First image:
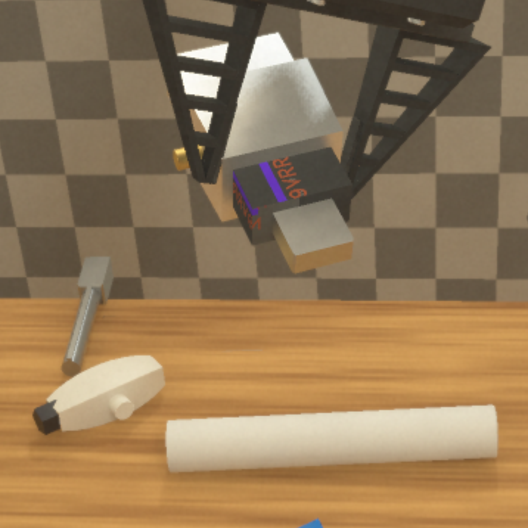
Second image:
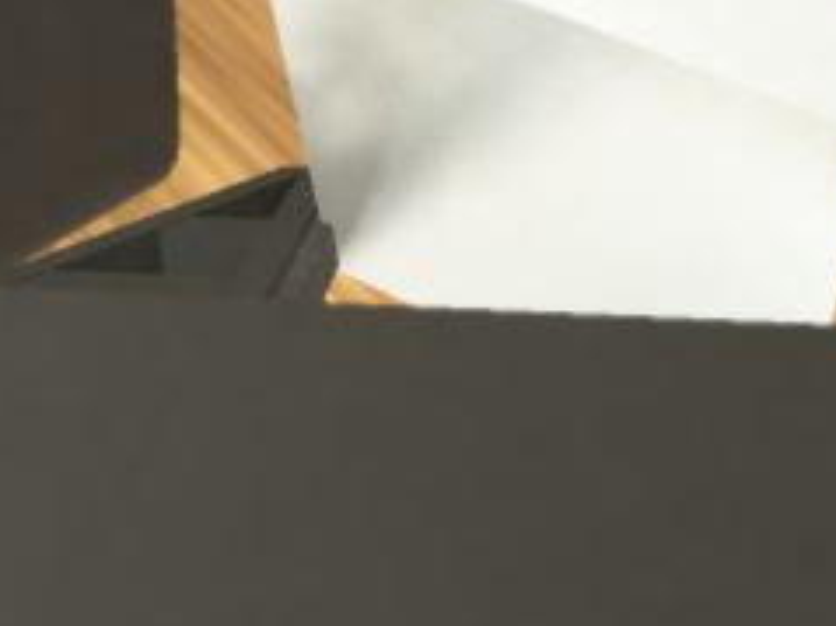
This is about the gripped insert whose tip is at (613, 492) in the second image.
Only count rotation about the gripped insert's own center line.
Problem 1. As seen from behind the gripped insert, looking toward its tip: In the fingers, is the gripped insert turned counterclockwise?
No
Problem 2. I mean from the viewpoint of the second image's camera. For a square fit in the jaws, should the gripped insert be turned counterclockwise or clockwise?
Counterclockwise
